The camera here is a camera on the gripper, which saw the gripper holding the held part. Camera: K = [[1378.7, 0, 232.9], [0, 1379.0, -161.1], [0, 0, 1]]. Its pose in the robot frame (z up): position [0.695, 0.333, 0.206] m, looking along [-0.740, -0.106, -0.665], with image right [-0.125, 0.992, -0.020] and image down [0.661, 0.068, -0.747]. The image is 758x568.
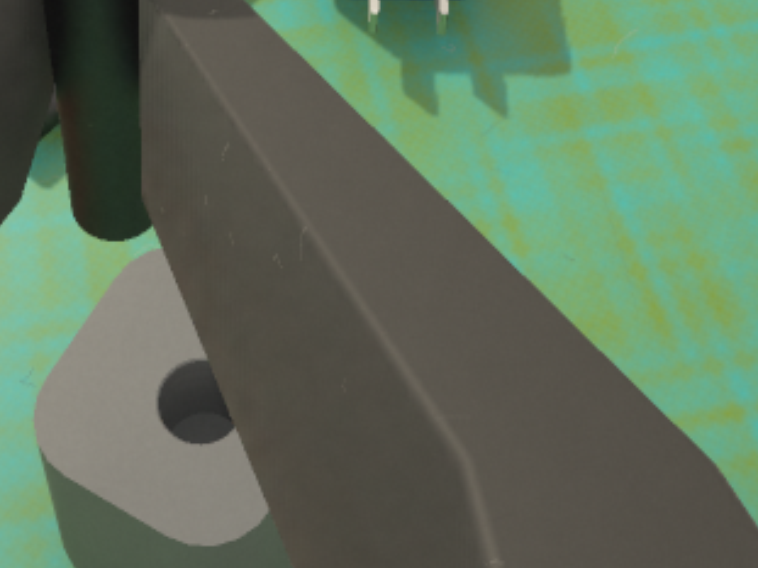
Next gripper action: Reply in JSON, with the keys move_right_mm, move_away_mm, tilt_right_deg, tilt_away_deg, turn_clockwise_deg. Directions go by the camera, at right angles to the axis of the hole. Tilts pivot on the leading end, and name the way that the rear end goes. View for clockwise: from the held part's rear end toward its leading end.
{"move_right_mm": 7.1, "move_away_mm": 4.0, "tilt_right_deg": -1, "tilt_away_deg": 0, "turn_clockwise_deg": 0}
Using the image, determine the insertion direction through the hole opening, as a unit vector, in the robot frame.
[0.00, 0.00, -1.00]
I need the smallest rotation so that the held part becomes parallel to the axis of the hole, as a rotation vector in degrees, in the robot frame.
[1, 0, 0]
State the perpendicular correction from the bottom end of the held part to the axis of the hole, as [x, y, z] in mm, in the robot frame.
[-5.7, 5.9, 0.0]
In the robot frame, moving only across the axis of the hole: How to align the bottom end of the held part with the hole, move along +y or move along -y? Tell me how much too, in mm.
5.9 mm +y
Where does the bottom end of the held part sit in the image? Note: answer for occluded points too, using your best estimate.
x=118, y=204
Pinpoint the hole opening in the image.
x=201, y=400
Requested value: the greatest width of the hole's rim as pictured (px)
86
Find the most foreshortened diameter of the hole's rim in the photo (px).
82
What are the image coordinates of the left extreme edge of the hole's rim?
x=158, y=406
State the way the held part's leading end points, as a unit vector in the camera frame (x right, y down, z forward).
[0.00, 0.75, 0.67]
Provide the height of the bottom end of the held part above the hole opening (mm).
51.9
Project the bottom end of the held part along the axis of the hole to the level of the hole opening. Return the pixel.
x=149, y=438
